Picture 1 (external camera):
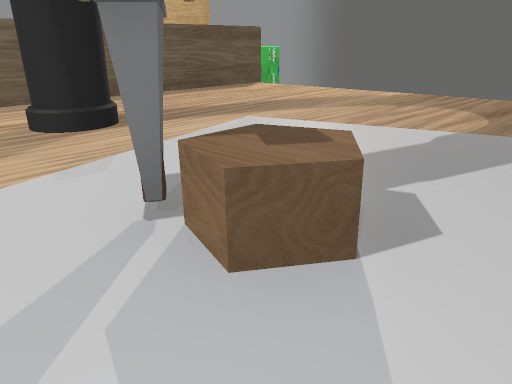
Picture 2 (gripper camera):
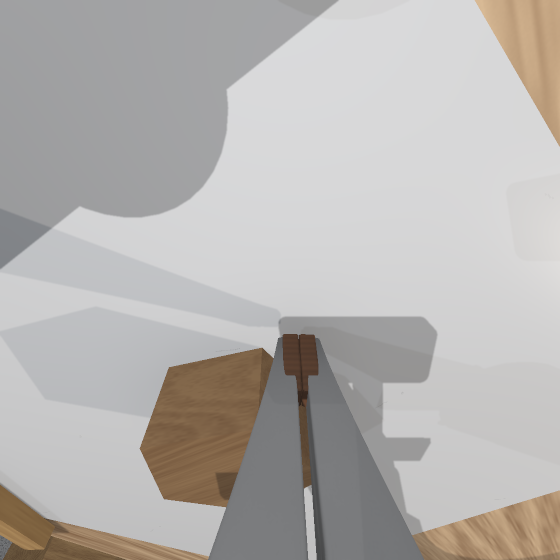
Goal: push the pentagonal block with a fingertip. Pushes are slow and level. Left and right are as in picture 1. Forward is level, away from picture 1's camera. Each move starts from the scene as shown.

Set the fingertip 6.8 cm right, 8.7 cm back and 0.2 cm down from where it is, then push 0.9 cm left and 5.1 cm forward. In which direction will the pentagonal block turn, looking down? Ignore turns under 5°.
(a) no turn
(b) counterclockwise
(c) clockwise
a

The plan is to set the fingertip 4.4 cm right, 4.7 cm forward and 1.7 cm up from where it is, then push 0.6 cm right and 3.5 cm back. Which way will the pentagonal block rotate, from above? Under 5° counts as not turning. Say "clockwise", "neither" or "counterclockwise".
neither

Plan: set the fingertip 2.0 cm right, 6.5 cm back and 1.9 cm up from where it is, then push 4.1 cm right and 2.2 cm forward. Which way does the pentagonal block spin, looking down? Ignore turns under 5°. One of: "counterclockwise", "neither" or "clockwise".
counterclockwise

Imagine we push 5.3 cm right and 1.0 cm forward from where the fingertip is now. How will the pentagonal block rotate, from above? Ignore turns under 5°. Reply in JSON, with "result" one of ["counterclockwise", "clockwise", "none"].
{"result": "clockwise"}

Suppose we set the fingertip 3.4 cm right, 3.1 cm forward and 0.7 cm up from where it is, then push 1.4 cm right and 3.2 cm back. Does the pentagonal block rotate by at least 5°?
No.

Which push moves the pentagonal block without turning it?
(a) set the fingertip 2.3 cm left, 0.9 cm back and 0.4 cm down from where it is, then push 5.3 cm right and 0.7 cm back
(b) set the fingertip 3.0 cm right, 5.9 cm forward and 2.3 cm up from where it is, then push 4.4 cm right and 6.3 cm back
(a)
